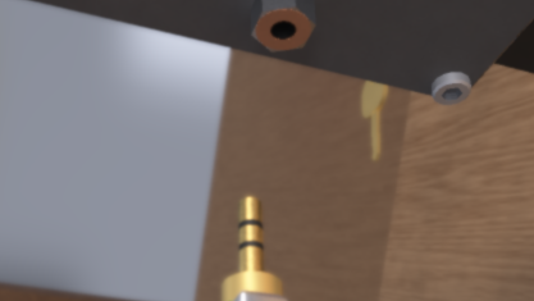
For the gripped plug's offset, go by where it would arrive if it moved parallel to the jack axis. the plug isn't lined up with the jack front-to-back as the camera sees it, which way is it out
back, away from the camera
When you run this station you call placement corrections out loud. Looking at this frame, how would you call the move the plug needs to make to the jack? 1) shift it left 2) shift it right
2
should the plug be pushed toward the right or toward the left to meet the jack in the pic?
toward the right
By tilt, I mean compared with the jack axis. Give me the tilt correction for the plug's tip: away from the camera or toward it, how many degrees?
Toward the camera, 2°
